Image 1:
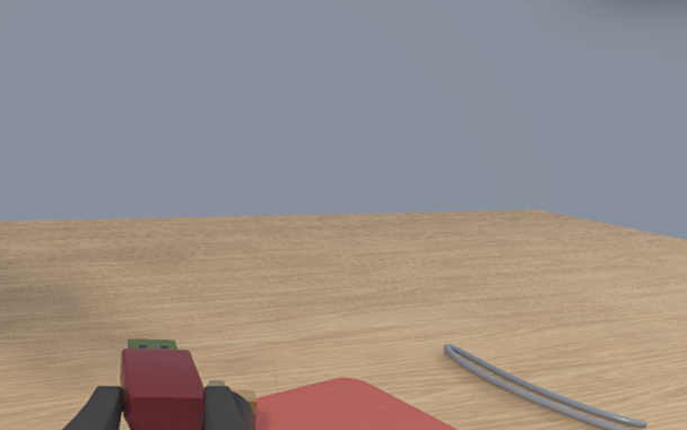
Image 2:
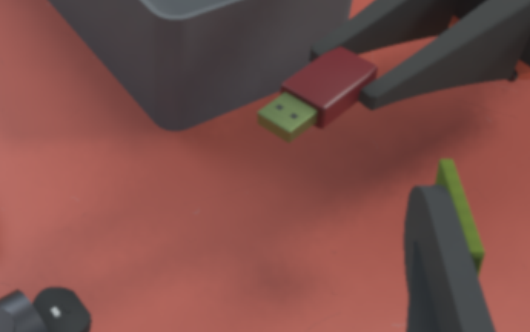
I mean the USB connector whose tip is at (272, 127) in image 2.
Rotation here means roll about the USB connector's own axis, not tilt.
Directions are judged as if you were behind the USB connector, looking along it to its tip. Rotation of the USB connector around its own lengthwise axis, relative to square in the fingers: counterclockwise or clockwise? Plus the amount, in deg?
clockwise, 5°
